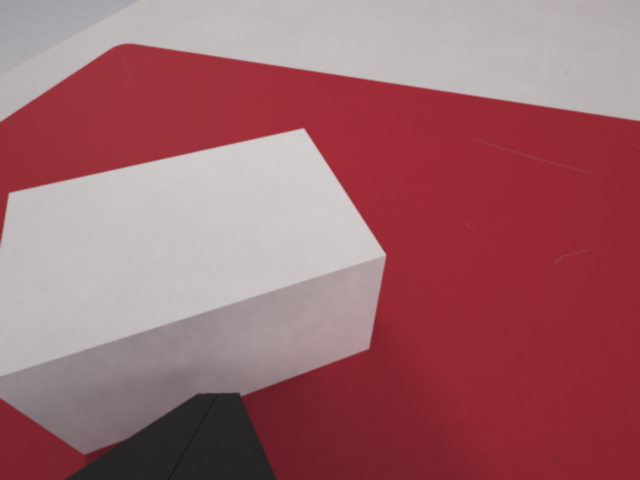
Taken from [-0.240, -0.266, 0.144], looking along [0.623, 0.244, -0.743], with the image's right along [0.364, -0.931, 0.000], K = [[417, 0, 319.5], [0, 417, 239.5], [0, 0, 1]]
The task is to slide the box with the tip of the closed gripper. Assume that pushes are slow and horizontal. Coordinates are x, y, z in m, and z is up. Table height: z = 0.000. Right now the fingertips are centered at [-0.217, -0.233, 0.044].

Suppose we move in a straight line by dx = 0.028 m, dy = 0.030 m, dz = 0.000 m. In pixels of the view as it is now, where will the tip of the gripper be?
[179, 289]

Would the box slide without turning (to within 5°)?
No.

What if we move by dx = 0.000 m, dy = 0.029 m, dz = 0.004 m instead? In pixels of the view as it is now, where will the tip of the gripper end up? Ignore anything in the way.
[113, 368]

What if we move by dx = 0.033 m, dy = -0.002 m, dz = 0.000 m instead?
[287, 307]
